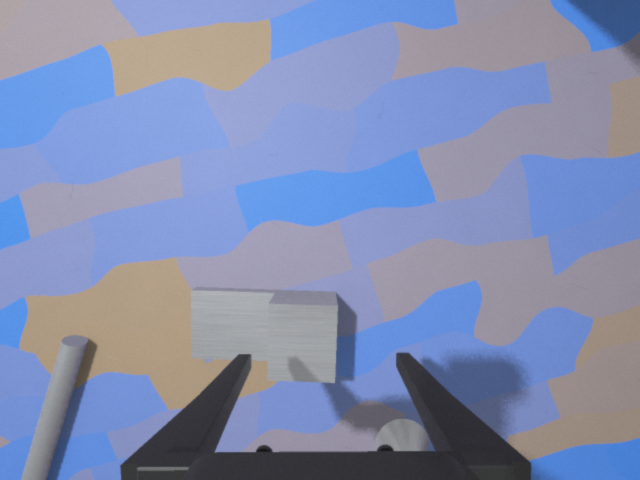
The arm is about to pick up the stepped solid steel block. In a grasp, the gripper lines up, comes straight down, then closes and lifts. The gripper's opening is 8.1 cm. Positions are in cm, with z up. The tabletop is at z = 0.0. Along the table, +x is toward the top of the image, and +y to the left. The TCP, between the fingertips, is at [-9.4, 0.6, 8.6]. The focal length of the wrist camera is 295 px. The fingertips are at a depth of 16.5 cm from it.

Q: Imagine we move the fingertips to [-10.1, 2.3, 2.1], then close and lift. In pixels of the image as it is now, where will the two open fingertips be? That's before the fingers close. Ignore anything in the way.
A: [250, 328] and [353, 327]

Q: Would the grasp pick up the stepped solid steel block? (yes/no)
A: yes
